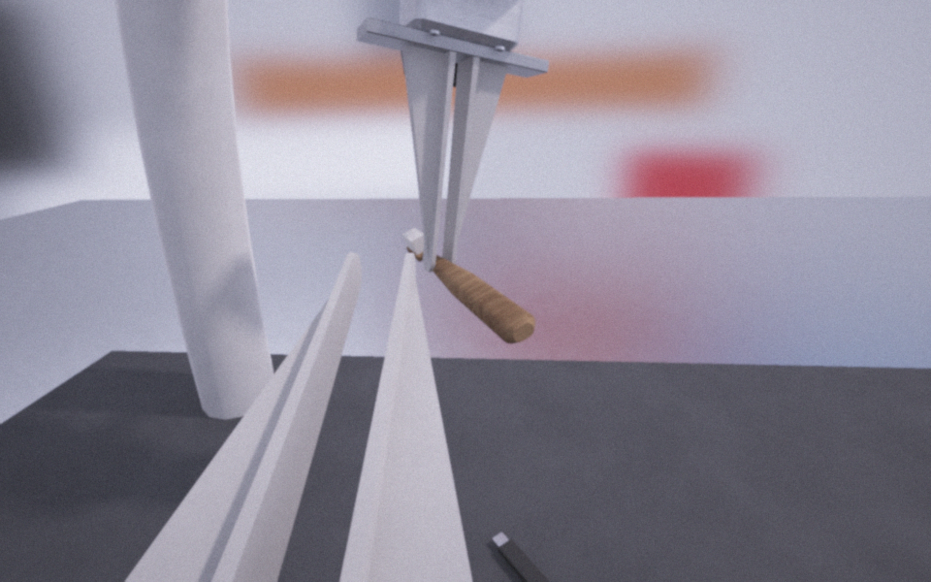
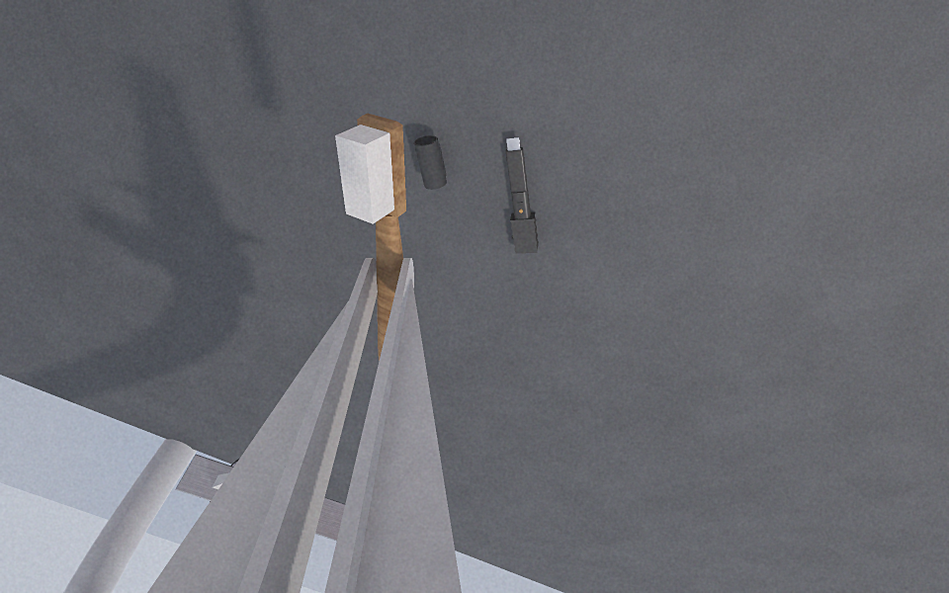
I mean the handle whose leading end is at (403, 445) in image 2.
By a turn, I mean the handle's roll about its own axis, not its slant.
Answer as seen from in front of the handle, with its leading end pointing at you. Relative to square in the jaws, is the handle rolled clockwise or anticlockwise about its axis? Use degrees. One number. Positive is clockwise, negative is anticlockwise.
-30
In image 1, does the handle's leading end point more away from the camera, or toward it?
Toward
